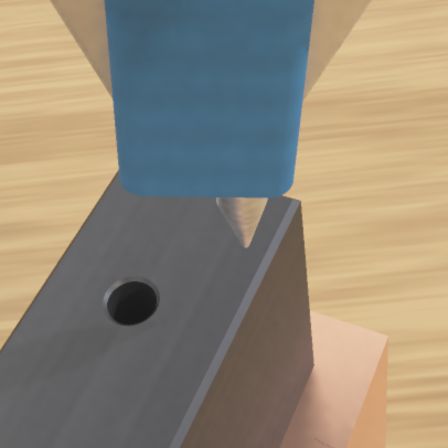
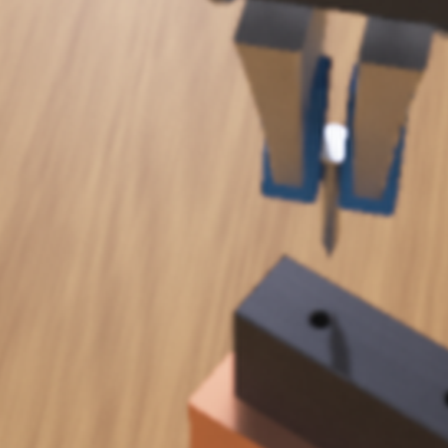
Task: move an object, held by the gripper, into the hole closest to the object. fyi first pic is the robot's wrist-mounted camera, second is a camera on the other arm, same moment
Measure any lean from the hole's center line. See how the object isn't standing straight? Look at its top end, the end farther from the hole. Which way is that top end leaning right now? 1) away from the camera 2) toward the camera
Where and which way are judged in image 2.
1
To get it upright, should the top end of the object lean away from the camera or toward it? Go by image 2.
toward
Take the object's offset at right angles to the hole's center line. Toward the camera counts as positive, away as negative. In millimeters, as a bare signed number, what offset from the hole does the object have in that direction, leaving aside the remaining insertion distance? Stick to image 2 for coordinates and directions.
-9.1
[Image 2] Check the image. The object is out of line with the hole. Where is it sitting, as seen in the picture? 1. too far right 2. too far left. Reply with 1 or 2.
1
